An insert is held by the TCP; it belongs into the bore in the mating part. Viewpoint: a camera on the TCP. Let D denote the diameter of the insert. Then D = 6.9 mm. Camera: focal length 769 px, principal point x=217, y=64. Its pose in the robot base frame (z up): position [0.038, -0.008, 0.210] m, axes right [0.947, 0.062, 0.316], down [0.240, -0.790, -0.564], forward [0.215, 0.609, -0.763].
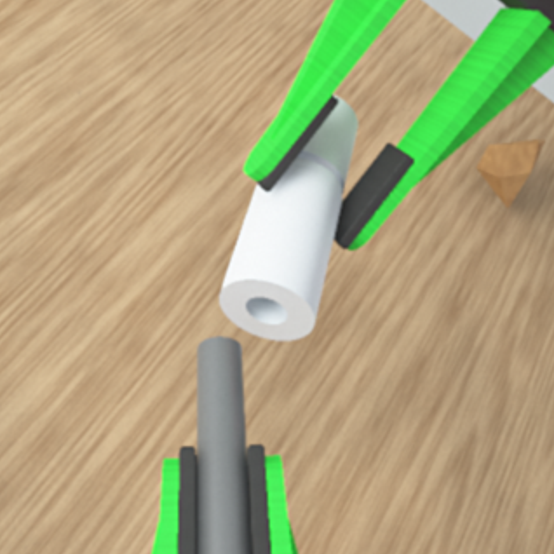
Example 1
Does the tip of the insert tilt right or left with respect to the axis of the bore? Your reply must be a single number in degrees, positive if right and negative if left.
-17
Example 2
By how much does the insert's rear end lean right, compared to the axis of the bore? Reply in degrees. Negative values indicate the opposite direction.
17
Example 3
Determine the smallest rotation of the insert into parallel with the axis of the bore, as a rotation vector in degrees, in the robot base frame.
[6, -4, -16]
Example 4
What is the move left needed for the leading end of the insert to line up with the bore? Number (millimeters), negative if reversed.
-5
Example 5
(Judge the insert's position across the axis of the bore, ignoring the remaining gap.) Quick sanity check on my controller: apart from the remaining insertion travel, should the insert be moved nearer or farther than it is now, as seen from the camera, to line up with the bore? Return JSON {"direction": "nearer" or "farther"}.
{"direction": "farther"}
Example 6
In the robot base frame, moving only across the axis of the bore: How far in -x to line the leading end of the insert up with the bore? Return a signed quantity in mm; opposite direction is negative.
-6
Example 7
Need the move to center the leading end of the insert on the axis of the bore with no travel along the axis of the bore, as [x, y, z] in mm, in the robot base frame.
[5.7, -2.0, -1.9]
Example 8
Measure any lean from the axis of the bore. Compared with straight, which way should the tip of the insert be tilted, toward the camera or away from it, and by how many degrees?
Toward the camera, 3°
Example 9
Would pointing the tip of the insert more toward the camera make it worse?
No
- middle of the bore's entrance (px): x=266, y=310
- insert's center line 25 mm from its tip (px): x=223, y=526
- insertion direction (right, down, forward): [0.28, -0.60, 0.75]
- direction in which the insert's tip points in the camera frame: [-0.02, -0.62, 0.79]
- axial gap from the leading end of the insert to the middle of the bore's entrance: 11 mm
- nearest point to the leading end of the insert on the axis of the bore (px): x=249, y=371
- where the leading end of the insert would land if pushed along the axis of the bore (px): x=238, y=289
